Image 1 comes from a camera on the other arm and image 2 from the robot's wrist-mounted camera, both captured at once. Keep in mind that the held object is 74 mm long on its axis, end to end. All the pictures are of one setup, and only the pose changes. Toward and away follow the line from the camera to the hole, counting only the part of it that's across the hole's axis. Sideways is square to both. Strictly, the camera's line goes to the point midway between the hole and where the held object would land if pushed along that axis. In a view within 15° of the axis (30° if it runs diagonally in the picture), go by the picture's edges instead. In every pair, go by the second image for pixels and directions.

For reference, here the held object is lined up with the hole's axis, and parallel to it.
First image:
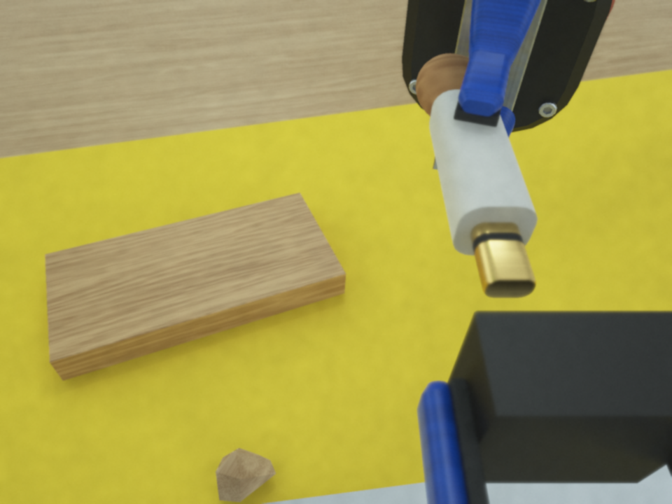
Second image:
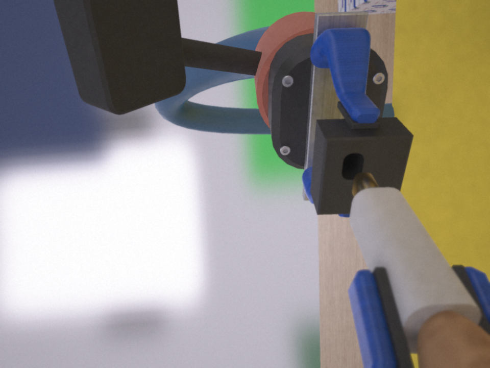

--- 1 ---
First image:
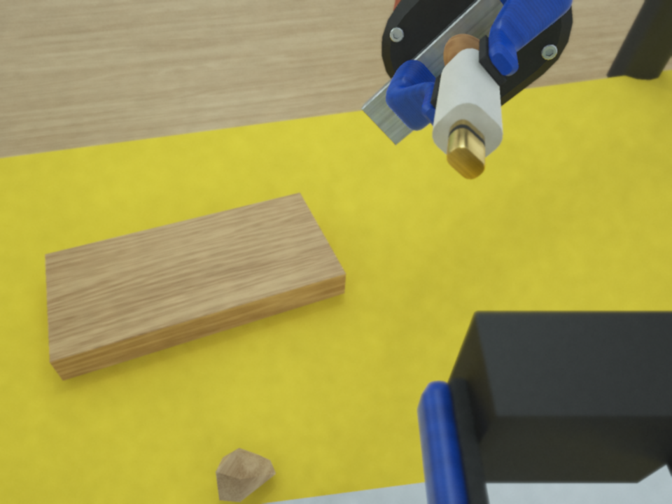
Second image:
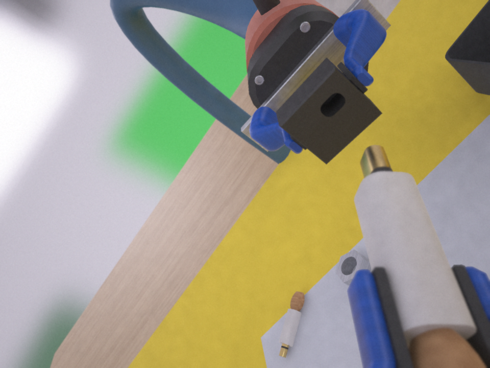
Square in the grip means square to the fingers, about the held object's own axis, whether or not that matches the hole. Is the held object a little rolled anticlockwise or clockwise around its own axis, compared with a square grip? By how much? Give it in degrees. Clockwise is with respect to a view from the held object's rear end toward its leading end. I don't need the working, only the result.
5° clockwise
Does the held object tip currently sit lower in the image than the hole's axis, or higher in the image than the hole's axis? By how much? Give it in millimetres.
1.2 mm higher
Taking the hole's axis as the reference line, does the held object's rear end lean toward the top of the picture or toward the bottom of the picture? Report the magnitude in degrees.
16° down
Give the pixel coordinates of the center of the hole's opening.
(332,105)
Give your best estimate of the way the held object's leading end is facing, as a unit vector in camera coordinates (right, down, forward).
[0.01, -0.75, 0.67]

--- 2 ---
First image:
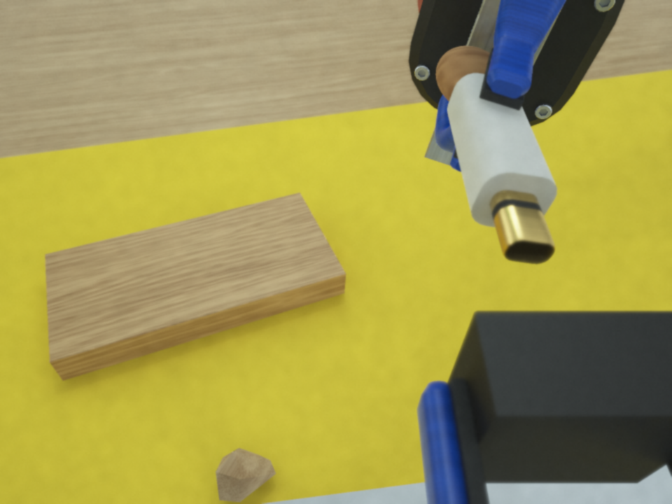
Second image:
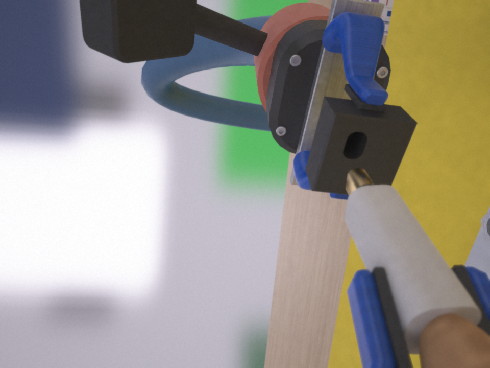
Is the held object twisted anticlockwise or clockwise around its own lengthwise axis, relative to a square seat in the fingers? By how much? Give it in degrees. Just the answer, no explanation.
0°
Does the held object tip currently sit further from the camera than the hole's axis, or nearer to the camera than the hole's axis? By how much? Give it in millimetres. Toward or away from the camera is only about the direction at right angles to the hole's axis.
0.8 mm further
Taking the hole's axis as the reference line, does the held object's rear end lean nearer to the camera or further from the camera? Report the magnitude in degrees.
3° further
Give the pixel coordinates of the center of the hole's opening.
(355,145)
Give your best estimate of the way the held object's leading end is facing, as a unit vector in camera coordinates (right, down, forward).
[-0.06, -0.57, 0.82]
